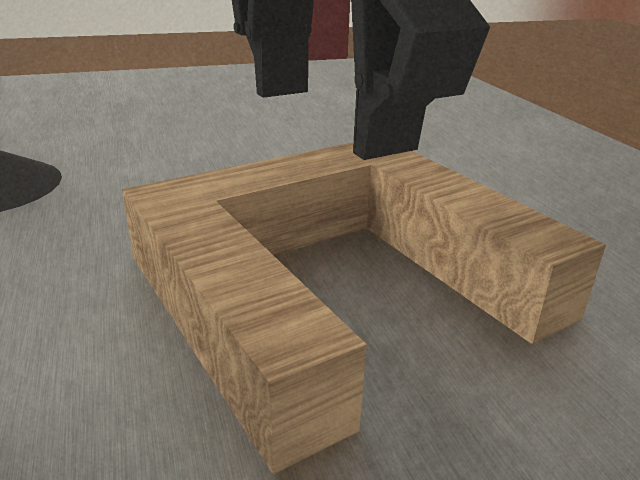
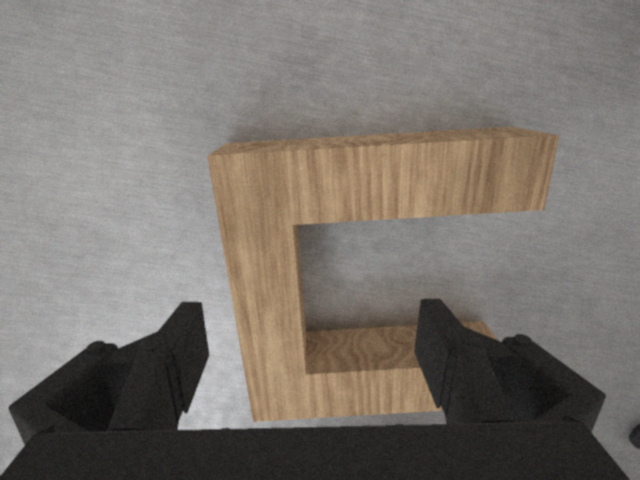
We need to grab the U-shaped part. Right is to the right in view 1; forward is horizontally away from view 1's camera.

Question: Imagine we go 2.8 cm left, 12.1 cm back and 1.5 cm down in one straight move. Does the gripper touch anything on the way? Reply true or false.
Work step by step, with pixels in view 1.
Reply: Path of the gripper's tip: (327, 118) to (215, 332)
Height above the table: 6.3 cm to 4.8 cm
Nothing is in the way.
Answer: false
